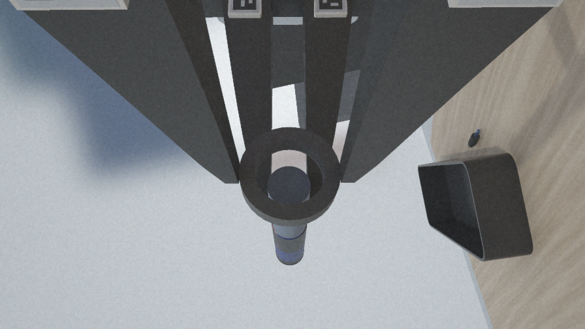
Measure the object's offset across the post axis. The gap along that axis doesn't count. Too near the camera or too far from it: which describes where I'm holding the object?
Too far from it.
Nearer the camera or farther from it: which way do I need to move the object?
Nearer the camera.
